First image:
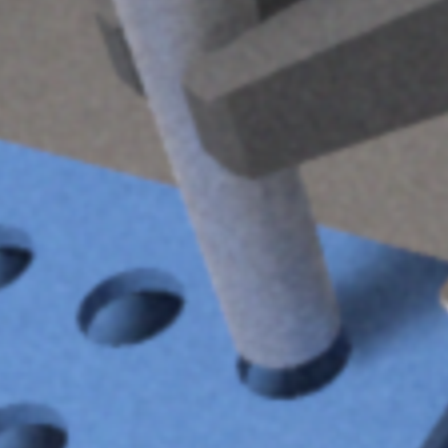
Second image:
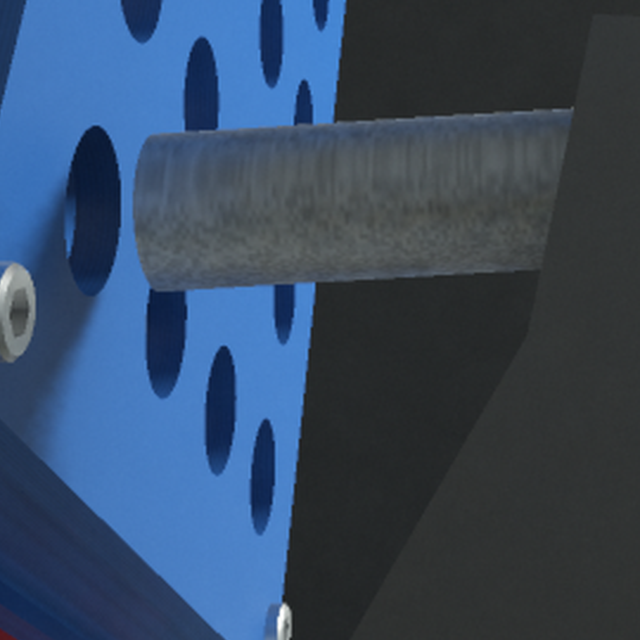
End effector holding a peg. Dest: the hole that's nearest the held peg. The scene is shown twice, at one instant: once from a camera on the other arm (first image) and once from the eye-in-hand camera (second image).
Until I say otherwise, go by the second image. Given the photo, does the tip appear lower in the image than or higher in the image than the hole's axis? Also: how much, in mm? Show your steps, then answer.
Tip at (158, 212), hole at (94, 210)
Gap along the axis ≈ 5.2 mm
Pushed straight in, it lands at (93, 212)
Its miss has a component of 1.7 px down in the image
Scale that way ≈ 12.51 px/mm
Offset = 1.7 / 12.51 = 0.1 mm
=> 0.1 mm lower
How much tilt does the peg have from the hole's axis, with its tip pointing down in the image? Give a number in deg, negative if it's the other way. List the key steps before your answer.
Tip at (158, 212)
20 mm back along its center line: (407, 197)
If it were straight, that would be at (408, 212)
The difference has a component of 15.0 px up in the image
At about 12.51 px/mm, that's 15.0 / 12.51 = 1.2 mm
Its tail end leans asin(1.2 / 20) = 3° that way, so its tip points down in the image
=> 3
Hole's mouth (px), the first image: (294, 356)
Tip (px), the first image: (286, 324)
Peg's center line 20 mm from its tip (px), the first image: (248, 203)
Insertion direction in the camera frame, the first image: [0.12, 0.69, 0.71]
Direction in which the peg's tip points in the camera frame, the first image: [0.10, 0.65, 0.76]
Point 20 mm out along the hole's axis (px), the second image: (343, 210)
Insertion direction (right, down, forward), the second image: [-1.00, 0.00, -0.01]
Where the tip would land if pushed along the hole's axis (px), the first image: (295, 355)
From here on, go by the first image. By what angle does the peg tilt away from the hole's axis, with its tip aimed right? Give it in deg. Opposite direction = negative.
0
